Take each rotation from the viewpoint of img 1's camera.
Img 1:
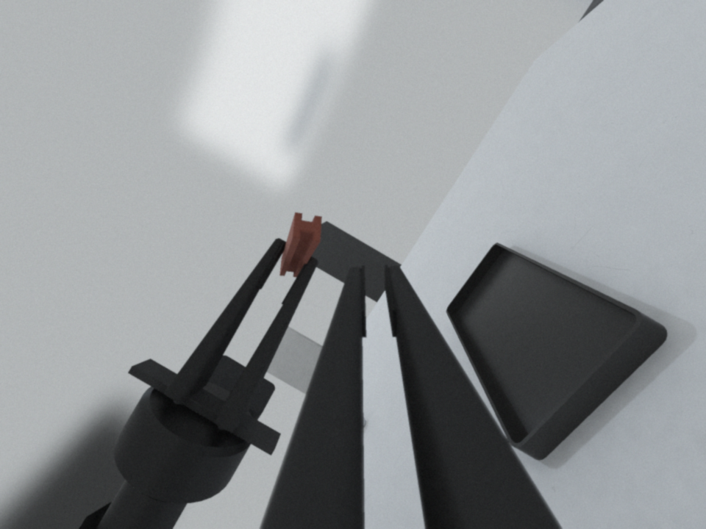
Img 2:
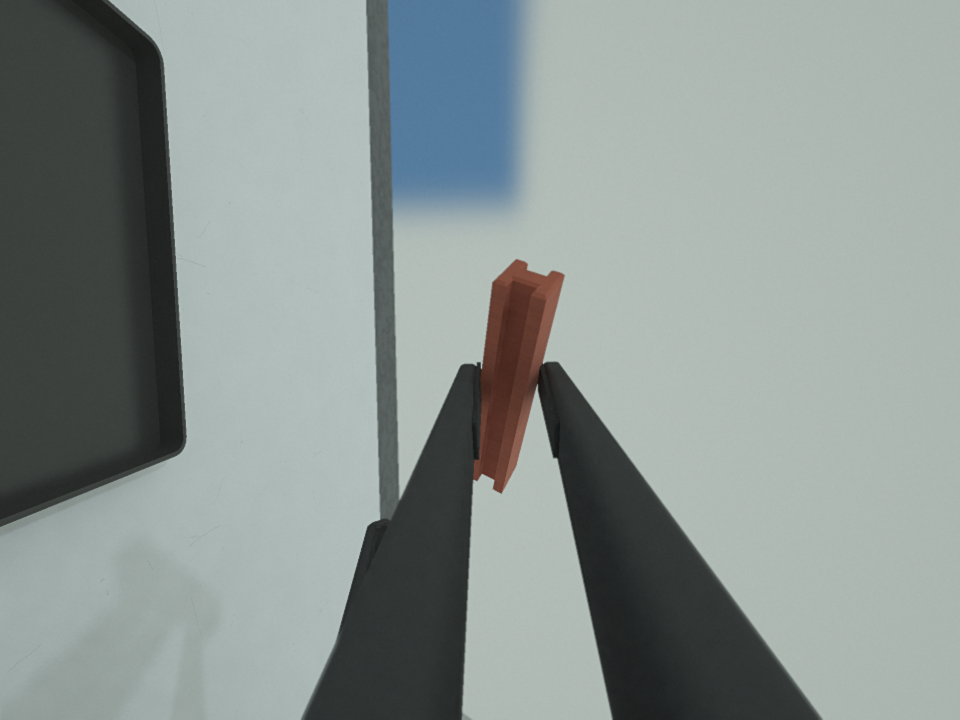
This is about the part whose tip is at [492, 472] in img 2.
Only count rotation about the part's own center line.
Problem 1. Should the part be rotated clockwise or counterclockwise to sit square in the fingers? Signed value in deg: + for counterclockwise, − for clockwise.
-26
